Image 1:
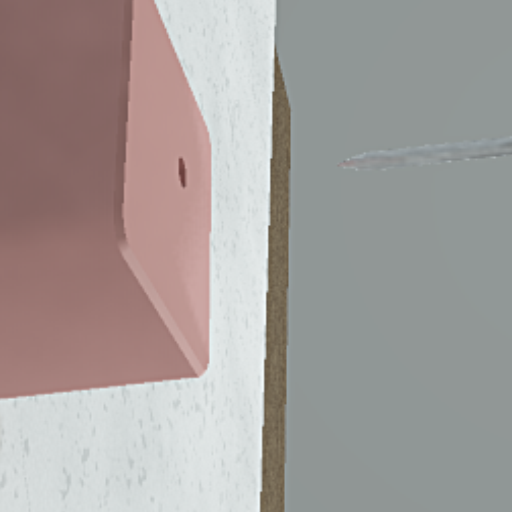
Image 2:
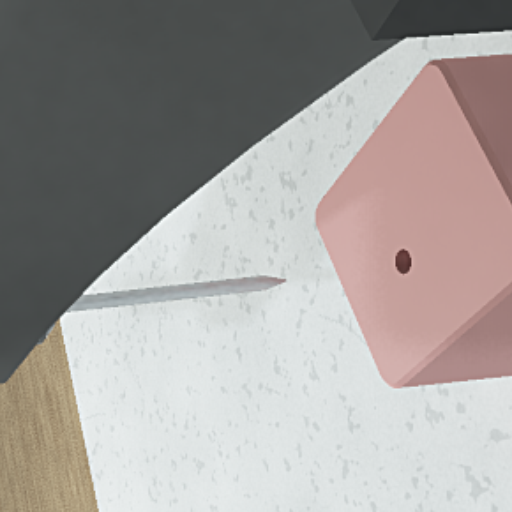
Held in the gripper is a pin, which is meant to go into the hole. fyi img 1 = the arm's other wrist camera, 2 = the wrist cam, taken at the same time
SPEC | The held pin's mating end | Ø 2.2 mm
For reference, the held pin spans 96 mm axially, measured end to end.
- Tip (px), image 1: (337, 164)
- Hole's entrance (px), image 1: (182, 172)
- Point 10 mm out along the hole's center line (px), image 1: (272, 163)
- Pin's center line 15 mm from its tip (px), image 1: (467, 150)
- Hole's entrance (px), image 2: (403, 261)
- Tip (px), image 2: (286, 280)
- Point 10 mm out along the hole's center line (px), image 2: (338, 267)
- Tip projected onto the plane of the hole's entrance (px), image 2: (396, 270)
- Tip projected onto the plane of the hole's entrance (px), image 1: (186, 179)
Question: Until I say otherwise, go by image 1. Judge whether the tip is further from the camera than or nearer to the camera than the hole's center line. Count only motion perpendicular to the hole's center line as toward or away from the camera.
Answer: Further
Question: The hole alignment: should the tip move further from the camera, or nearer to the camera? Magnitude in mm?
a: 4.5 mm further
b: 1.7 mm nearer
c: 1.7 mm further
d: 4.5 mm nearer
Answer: b
